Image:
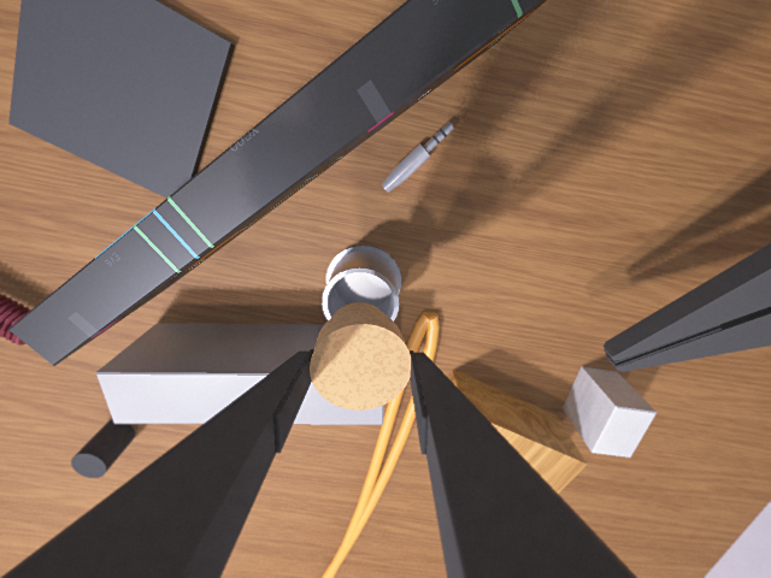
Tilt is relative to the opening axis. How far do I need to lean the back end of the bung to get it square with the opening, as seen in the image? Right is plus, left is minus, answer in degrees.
-5.5°
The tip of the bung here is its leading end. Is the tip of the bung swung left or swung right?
It's swung left.
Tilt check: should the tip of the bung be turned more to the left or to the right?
right
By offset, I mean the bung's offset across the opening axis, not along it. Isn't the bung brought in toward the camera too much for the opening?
Yes
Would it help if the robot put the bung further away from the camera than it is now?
Yes
